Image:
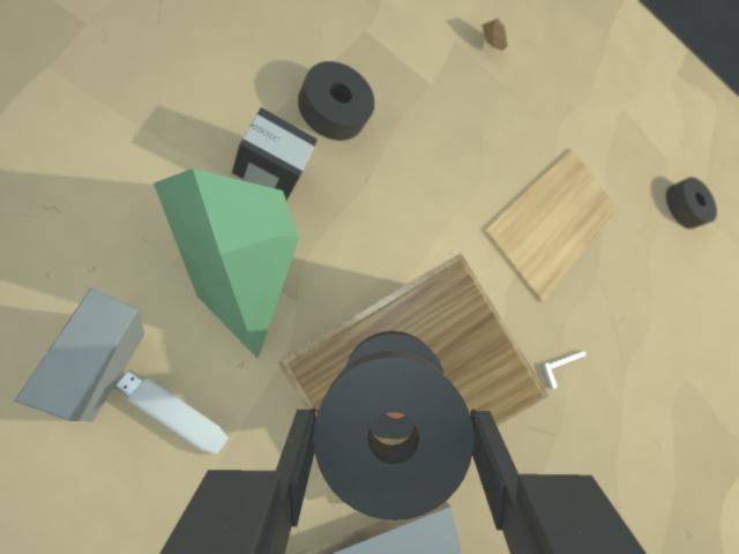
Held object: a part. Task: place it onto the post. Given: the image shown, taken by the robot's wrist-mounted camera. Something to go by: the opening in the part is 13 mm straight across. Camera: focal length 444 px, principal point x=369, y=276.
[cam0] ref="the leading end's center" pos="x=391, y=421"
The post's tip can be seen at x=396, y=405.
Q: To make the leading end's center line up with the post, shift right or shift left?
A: right
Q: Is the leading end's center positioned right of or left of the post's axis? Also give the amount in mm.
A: 2 mm left
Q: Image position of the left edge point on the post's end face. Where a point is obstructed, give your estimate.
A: x=383, y=405
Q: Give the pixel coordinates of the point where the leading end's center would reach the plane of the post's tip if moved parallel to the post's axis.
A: x=390, y=407
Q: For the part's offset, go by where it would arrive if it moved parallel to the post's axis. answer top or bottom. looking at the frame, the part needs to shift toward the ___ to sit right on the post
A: top
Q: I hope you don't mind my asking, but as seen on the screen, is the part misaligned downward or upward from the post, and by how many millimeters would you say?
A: Downward, 1 mm
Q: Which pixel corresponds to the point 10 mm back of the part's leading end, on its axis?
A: x=392, y=432
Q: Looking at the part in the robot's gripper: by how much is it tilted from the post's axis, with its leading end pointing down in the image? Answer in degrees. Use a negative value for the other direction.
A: 1
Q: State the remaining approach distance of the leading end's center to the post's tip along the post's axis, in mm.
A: Hard to tell from nearly end-on: roughly 7 to 23 mm. A look from the side would settle it.
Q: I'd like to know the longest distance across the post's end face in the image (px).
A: 25
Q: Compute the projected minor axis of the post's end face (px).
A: 25
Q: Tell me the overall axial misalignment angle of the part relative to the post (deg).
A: 1
